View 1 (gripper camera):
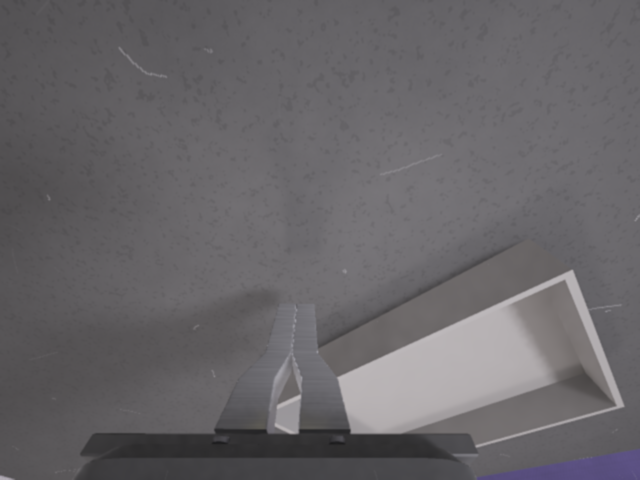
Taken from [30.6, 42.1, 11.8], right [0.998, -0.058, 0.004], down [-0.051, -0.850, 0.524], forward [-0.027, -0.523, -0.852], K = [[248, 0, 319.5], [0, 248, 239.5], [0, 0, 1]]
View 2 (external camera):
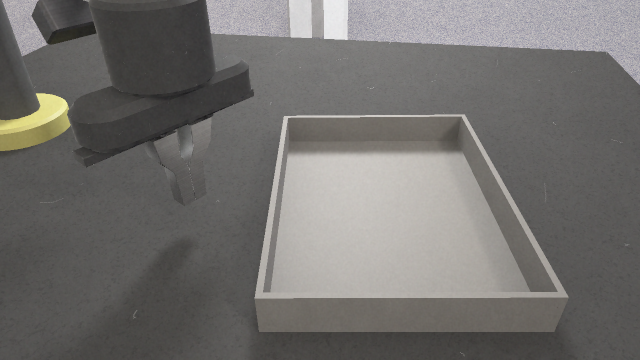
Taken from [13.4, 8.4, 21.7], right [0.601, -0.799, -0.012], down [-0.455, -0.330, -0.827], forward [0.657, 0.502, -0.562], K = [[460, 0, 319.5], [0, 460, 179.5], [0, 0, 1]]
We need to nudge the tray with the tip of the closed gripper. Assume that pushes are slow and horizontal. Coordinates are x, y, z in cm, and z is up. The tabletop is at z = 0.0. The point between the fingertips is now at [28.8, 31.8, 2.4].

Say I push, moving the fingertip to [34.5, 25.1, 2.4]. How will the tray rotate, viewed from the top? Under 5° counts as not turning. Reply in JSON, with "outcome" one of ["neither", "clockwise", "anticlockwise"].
{"outcome": "neither"}

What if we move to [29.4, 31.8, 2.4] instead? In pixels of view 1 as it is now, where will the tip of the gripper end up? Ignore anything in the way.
[306, 311]

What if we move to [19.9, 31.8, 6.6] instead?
[69, 401]

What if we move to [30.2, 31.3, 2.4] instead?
[323, 317]
